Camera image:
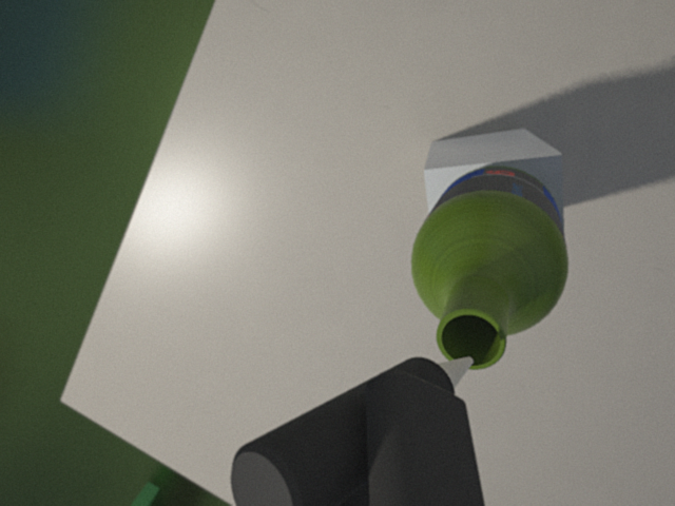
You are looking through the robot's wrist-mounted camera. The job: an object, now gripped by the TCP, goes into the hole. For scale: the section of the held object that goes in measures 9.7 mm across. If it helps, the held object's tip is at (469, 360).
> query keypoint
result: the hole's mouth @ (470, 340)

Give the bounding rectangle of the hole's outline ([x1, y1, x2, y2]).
[441, 314, 500, 365]

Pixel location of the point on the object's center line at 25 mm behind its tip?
(421, 391)

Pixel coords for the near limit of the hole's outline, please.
(475, 315)

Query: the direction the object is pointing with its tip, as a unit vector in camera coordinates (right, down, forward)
[0.62, -0.10, 0.78]

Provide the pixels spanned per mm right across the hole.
3.9

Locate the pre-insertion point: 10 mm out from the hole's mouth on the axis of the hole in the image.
(466, 359)

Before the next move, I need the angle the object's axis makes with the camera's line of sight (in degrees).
29.3

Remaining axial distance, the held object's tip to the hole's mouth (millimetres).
9.5 mm

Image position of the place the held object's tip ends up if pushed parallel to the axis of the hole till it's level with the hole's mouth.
(473, 342)

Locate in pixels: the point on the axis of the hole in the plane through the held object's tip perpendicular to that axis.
(466, 358)

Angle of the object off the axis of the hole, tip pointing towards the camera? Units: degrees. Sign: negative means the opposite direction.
-9.0

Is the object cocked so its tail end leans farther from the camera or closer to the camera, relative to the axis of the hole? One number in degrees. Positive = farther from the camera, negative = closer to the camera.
-9.0

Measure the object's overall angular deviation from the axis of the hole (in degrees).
21.7
